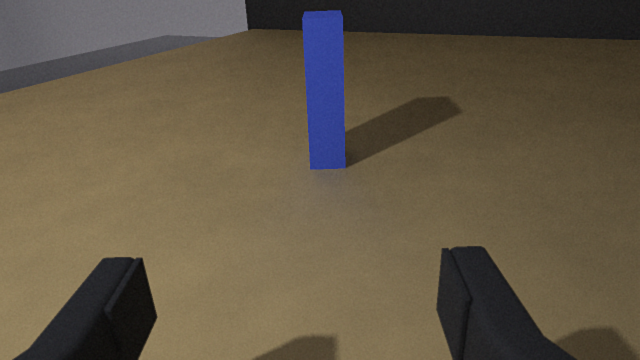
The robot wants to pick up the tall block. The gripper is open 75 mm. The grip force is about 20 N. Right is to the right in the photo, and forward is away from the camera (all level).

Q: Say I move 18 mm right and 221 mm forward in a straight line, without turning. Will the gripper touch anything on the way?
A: No.
